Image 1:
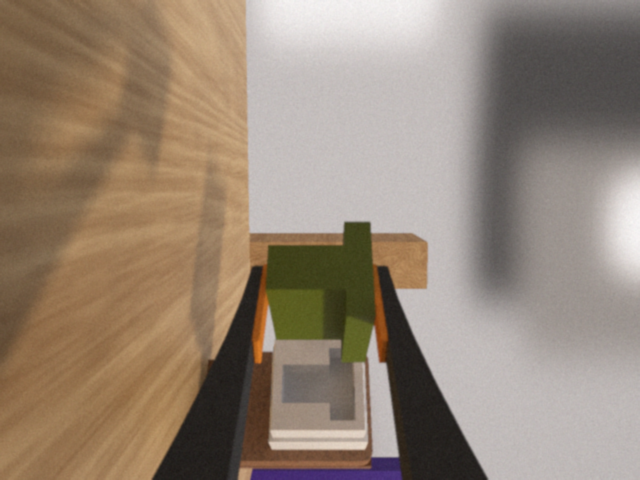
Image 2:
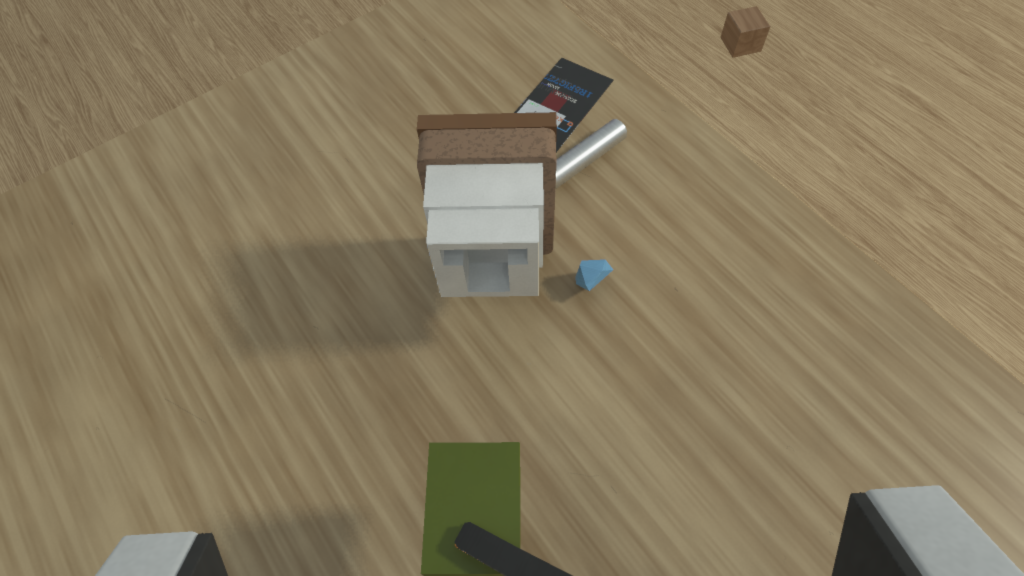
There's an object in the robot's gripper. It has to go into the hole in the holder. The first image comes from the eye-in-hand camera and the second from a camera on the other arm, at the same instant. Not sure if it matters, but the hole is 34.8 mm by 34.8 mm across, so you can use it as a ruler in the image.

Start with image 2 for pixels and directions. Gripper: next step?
It's lined up and straight, so push it straight in.

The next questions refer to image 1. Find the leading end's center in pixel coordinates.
[319, 320]

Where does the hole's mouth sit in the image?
[318, 383]

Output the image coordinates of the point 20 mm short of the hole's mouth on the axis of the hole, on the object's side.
[318, 370]

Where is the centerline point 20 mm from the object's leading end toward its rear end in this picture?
[319, 297]

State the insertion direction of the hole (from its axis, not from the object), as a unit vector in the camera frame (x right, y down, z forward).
[0.00, 0.51, 0.86]

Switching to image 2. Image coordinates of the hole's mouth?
[486, 271]

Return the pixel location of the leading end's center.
[477, 454]

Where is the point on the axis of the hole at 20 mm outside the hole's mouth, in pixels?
[485, 314]

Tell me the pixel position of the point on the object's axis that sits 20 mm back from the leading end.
[476, 511]

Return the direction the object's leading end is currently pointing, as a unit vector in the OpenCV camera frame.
[0.00, -0.88, 0.48]

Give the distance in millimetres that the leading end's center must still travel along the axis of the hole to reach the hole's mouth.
77.2 mm

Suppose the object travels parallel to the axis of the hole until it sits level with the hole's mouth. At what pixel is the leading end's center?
[483, 270]

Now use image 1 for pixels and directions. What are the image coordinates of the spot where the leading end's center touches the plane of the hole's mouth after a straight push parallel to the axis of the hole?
[320, 380]
